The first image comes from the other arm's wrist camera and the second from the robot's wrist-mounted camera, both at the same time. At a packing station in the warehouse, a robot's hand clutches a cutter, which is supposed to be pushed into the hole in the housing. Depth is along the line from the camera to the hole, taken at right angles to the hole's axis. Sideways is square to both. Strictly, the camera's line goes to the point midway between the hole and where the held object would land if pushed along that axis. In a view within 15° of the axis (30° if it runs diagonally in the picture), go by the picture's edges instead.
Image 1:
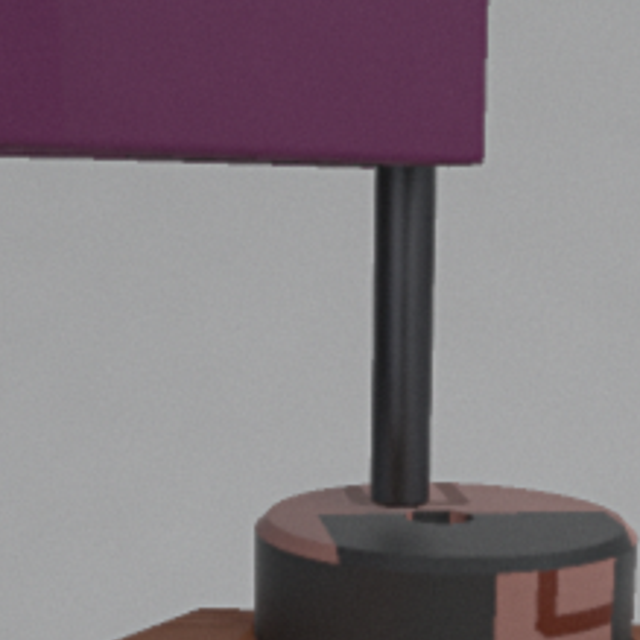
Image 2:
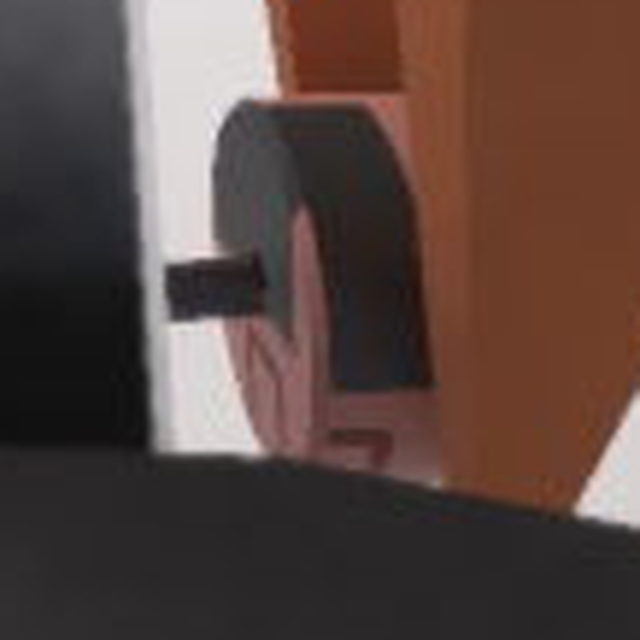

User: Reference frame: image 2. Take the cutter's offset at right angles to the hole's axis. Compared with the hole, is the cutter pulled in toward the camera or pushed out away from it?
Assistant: Pulled in
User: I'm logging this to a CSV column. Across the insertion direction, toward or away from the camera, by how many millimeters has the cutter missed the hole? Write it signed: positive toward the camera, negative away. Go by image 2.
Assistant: 3.5
